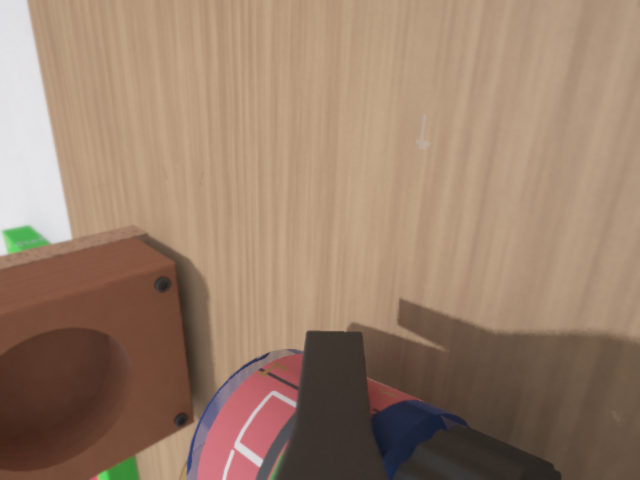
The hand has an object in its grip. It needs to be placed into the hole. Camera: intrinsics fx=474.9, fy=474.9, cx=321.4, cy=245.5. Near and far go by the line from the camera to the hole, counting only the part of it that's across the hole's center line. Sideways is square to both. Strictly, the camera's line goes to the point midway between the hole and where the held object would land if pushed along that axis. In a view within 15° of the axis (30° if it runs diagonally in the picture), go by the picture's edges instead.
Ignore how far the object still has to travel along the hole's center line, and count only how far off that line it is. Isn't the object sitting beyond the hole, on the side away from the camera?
No

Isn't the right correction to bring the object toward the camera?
No

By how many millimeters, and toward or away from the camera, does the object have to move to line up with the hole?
11.7 mm away from the camera.

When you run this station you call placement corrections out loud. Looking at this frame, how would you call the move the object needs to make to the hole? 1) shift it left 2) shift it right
1

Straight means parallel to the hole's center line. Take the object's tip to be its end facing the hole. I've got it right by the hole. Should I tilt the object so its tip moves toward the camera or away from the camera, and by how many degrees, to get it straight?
Tip toward the camera, 9°

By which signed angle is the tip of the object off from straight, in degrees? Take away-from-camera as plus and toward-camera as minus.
+9°
